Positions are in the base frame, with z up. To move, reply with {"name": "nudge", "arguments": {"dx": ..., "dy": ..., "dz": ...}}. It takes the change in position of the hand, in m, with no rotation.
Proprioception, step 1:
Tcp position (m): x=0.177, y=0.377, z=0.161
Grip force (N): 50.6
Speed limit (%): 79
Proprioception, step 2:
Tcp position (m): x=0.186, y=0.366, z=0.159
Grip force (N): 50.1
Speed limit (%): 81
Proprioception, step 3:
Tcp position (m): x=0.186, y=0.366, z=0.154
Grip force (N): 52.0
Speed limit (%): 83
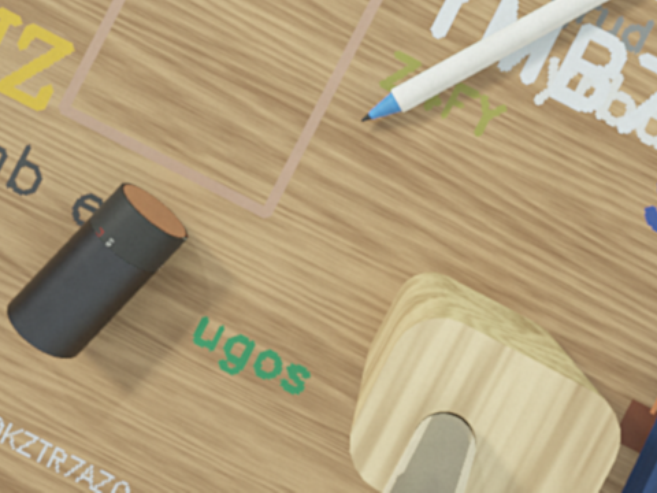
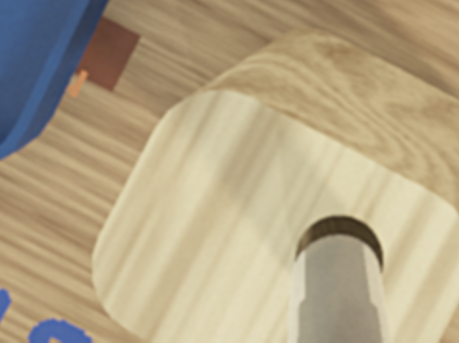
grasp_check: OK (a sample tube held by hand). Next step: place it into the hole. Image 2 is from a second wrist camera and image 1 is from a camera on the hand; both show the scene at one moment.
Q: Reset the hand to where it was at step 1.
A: {"name": "nudge", "arguments": {"dx": -0.009, "dy": 0.011, "dz": 0.007}}
